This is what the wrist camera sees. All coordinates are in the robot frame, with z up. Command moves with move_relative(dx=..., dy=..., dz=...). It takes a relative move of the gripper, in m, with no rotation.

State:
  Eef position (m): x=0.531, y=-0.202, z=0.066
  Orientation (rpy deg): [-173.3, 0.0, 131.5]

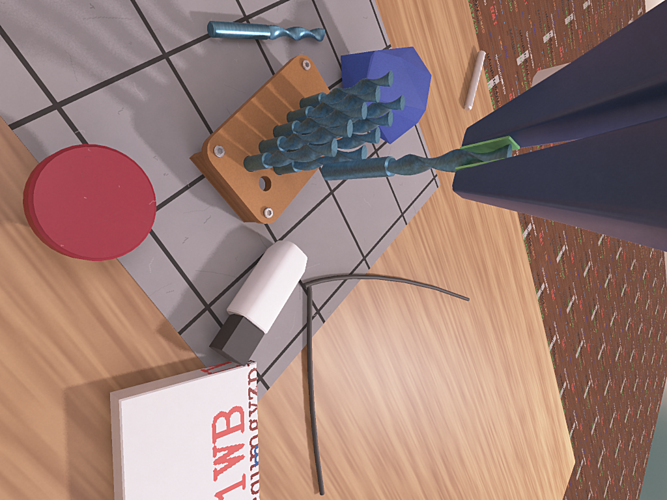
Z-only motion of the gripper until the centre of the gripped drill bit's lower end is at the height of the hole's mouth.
move_relative(dx=0.000, dy=0.000, dz=-0.040)

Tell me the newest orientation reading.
[-173.3, 0.0, 131.5]

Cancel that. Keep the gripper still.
move_relative(dx=0.000, dy=0.000, dz=0.000)
